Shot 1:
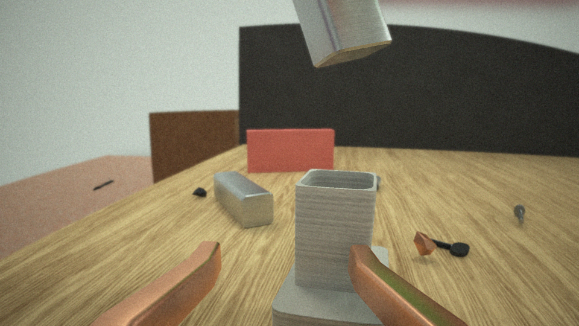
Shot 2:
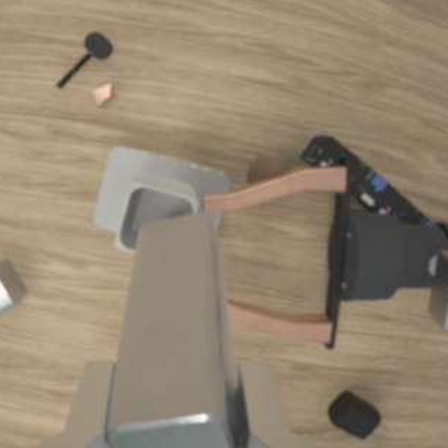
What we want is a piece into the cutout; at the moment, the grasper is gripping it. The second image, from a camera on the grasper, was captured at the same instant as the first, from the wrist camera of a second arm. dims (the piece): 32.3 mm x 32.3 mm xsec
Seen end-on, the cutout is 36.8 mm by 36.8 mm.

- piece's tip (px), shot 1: (352, 55)
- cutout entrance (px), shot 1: (339, 178)
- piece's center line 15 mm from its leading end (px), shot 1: (343, 26)
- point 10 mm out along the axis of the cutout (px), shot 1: (340, 160)
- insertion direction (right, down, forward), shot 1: [0.00, 0.98, 0.19]
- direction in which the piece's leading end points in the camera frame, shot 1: [0.29, 0.95, 0.14]
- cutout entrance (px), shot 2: (156, 224)
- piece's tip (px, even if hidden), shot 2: (182, 248)
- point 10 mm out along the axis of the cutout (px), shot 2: (155, 228)
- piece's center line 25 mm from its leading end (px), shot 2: (181, 283)
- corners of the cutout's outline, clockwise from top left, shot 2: (132, 184), (196, 201), (178, 262), (116, 245)
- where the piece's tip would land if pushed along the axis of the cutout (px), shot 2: (177, 218)
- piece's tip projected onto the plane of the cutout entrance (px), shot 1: (349, 184)
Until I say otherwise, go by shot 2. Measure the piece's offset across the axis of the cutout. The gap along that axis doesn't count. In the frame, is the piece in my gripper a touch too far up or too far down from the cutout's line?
up
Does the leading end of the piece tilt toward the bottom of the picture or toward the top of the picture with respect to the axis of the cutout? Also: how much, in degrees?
17 degrees up
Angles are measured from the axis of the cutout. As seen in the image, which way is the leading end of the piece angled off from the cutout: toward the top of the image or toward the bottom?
top
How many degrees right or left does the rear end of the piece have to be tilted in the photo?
3° right.
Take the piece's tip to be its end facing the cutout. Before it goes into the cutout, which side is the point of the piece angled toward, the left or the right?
It's angled toward the right.
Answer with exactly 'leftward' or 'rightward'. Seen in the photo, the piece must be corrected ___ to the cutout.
leftward
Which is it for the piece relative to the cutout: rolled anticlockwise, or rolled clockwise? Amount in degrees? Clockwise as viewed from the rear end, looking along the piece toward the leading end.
31 degrees anticlockwise
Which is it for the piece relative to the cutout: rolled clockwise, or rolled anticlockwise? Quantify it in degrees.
31 degrees anticlockwise
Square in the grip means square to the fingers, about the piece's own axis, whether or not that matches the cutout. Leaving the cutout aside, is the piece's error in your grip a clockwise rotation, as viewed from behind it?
No
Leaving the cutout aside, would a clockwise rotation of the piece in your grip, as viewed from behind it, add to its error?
No
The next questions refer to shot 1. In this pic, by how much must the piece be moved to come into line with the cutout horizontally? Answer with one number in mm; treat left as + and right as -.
+5.5 mm
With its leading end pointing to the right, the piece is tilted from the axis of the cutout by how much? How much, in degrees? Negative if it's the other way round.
17
